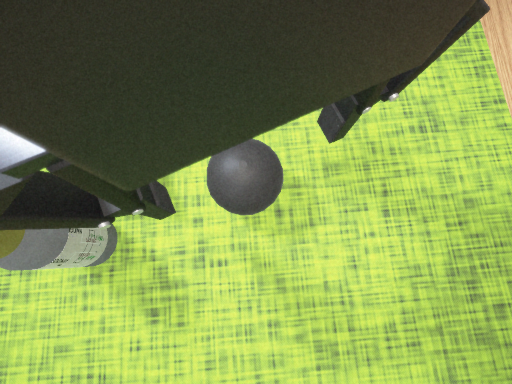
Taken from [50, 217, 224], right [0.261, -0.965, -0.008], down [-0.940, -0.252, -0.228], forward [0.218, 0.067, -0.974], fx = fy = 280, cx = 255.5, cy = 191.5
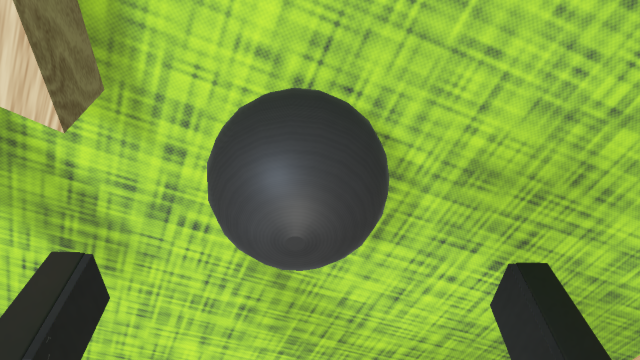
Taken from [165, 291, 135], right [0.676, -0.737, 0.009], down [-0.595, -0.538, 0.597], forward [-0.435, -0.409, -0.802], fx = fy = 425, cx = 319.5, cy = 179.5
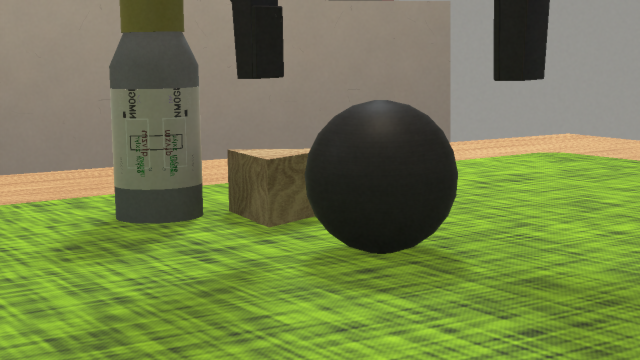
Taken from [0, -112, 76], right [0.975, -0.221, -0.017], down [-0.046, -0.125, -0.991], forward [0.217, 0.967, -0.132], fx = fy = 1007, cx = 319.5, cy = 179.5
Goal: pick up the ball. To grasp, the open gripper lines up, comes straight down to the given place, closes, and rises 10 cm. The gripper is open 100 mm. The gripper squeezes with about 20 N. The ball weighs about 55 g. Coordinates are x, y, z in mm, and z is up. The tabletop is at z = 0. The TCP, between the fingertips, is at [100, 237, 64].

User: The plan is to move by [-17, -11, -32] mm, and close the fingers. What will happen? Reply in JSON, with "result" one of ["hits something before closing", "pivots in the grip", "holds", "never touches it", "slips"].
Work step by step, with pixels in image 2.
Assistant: Open fingertips: [147, 242] and [441, 249]
Their height above the table: 32 mm
Way in: clear.
The fingers overlap it by 18 mm from their tips.
They meet a corner or a slope.
That's too steep for friction to hold.
Answer: {"result": "slips"}

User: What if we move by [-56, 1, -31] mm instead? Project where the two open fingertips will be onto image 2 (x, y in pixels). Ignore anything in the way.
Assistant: [64, 284] and [338, 289]

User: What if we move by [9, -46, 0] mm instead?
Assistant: [271, 331] and [615, 337]
